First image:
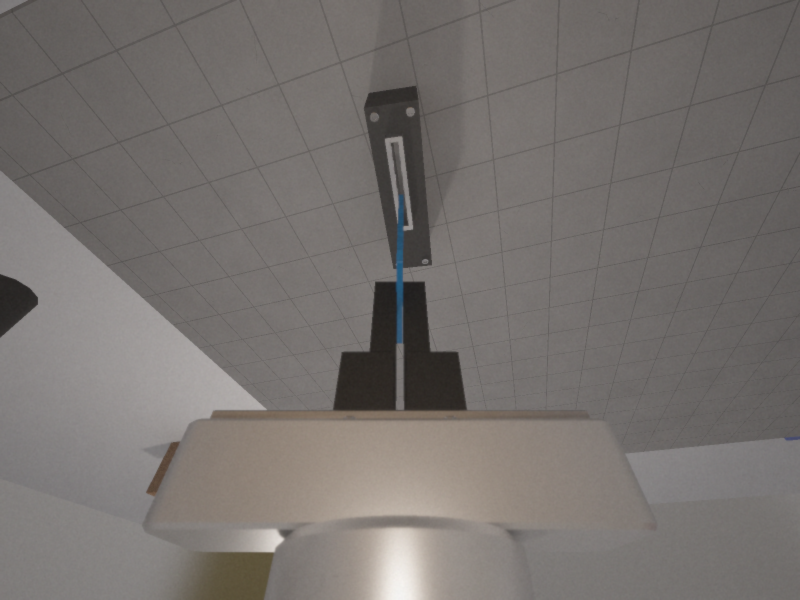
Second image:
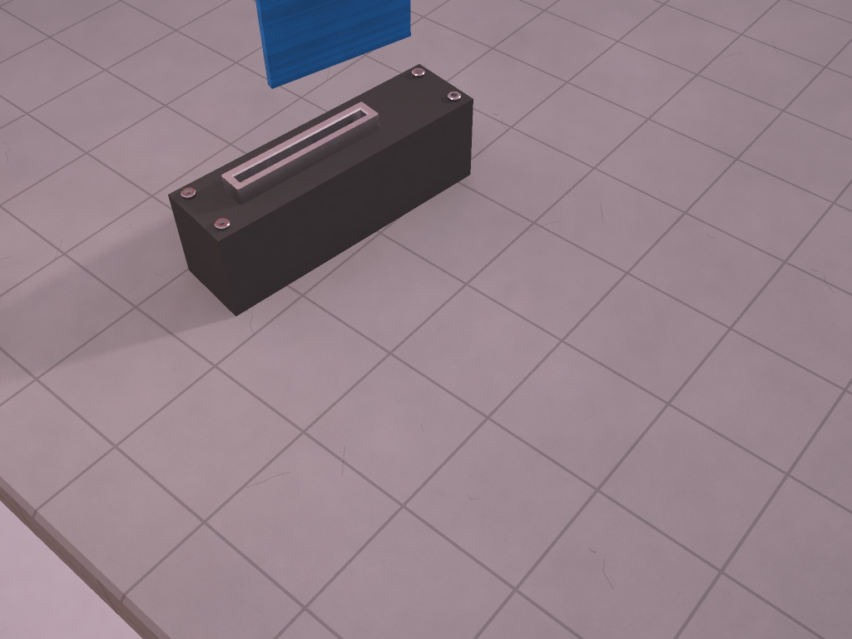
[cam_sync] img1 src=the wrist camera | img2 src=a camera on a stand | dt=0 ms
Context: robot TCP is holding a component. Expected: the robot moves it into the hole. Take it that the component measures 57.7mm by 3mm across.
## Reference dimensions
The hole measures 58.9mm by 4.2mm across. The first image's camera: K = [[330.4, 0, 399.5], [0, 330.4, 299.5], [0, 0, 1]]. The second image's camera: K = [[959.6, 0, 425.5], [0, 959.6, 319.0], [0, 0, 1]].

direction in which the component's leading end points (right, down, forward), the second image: [0.00, 0.65, 0.76]
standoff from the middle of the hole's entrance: 28.3 mm
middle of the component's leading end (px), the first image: (401, 236)
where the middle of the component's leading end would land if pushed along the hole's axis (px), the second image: (346, 124)
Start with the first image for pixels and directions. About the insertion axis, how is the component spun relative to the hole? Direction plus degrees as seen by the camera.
CW 8°
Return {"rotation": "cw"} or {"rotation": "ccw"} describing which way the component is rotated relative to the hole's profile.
{"rotation": "cw"}
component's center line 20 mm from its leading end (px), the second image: (337, 10)
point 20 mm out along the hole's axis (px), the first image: (400, 202)
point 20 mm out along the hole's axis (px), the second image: (296, 99)
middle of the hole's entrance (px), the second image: (302, 143)
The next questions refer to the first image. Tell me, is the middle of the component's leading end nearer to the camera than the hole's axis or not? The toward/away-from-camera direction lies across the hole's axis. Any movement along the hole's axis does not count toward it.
no
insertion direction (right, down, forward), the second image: [0.01, 0.66, 0.75]
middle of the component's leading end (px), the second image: (341, 60)
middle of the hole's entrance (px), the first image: (400, 188)
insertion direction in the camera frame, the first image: [0.00, -0.68, 0.73]
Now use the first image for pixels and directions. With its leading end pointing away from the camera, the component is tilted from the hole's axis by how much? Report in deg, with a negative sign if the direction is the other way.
0
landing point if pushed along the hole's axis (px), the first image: (401, 214)
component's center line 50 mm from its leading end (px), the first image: (400, 285)
